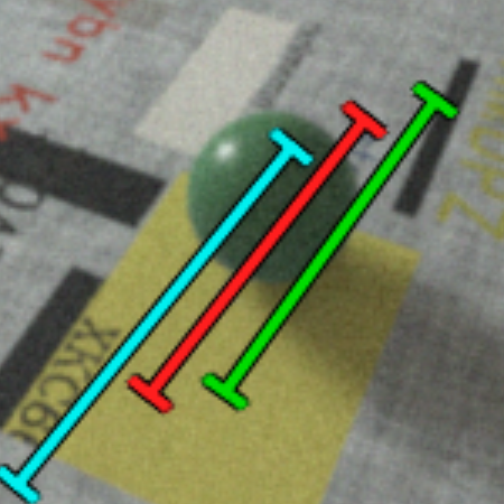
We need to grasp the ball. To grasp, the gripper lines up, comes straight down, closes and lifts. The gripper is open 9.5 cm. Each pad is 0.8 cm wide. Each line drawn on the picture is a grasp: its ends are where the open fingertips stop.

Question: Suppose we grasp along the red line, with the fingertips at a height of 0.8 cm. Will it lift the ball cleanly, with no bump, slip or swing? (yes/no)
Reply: yes
